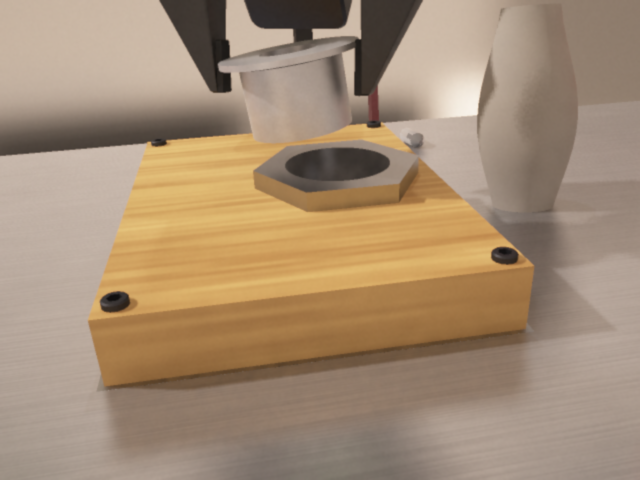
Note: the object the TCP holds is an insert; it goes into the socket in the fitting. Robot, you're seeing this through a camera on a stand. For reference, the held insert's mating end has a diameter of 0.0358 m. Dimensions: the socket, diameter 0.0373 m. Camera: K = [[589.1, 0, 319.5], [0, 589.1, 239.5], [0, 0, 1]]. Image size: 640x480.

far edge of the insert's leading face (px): (303, 117)
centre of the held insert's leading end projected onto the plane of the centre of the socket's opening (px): (304, 158)
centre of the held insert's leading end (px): (302, 127)
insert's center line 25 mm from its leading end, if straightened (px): (298, 55)
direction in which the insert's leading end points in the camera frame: [0.17, 0.90, 0.40]
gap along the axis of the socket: 11.3 mm

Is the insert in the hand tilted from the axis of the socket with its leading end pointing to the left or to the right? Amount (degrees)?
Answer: right, 8 deg

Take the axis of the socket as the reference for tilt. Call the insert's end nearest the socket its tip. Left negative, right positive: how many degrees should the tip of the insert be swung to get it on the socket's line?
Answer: -8°
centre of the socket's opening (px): (337, 162)
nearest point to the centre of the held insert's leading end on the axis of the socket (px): (336, 131)
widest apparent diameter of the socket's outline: 105 px
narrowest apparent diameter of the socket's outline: 33 px
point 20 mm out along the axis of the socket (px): (335, 106)

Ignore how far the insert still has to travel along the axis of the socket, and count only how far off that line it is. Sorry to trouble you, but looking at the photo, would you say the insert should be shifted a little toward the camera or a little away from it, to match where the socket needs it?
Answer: toward

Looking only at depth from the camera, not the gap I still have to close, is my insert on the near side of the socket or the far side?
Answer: It's on the far side.
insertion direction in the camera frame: [0.04, 0.90, 0.44]

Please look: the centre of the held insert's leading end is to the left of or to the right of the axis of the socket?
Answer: left
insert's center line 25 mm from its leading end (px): (289, 56)
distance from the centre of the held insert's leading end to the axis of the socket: 13.7 mm
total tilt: 8 deg
